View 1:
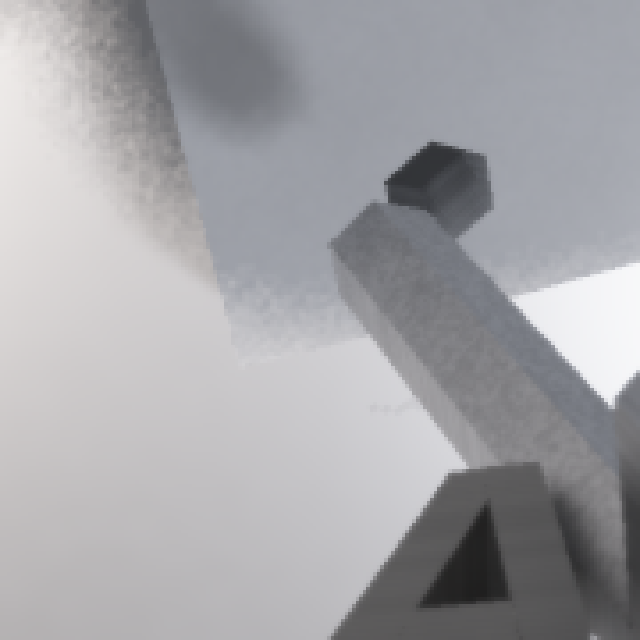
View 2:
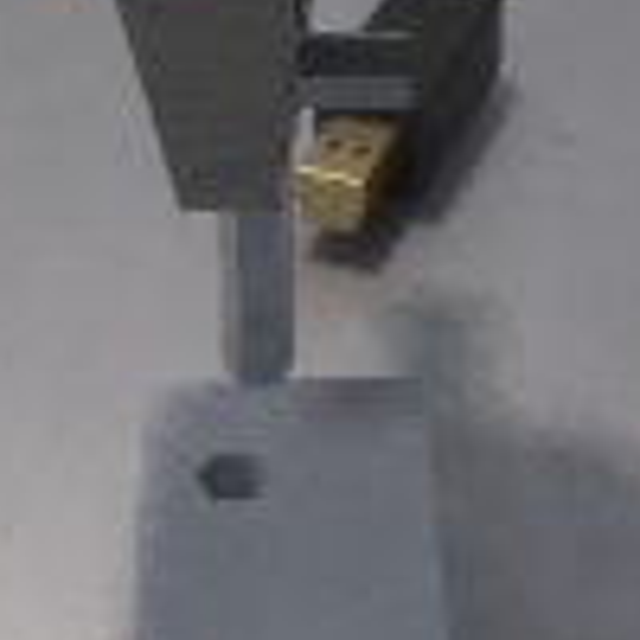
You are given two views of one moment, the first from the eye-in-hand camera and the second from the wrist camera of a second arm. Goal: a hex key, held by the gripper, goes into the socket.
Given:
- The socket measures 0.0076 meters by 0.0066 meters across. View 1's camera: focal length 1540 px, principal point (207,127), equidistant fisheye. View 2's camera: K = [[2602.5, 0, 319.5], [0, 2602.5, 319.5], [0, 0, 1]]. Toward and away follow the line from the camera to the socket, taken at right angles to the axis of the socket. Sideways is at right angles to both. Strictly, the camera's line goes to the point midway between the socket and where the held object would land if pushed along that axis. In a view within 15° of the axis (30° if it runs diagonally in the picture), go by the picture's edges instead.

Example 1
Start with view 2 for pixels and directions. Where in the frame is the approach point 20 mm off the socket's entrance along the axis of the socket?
(229,306)

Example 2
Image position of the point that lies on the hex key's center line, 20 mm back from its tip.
(256,214)

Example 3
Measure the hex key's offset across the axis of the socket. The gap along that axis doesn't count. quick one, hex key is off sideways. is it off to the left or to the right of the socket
to the right

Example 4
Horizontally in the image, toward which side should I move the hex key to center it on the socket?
The left.

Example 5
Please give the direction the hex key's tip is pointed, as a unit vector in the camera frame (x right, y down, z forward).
[-0.01, 0.69, 0.72]

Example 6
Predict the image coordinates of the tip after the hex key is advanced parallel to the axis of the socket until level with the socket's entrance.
(259,440)

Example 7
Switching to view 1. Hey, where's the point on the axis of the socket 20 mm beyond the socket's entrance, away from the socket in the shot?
(531,366)

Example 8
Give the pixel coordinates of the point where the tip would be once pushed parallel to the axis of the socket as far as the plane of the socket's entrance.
(350,180)

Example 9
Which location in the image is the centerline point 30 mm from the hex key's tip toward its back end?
(639,559)

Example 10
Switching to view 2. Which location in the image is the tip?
(258,367)

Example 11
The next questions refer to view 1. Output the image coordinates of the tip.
(379,249)

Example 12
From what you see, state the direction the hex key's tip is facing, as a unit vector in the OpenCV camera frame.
[-0.26, -0.36, 0.90]

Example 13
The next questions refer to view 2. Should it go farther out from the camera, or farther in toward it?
Farther in toward the camera, 5 mm.

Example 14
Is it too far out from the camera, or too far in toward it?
Too far out from the camera, 5 mm.

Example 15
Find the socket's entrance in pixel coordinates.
(234,476)

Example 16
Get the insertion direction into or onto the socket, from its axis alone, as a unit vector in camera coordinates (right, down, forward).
[0.00, 0.80, 0.60]

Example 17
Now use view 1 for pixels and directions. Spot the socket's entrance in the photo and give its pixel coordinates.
(439,194)

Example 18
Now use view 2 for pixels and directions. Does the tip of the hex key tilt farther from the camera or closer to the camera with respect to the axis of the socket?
Farther

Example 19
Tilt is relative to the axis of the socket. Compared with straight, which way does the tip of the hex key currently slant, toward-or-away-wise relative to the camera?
Away from the camera

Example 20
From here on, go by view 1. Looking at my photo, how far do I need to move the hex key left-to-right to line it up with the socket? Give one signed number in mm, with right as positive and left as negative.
+5 mm

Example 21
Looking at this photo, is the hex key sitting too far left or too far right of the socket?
It's sitting too far left.
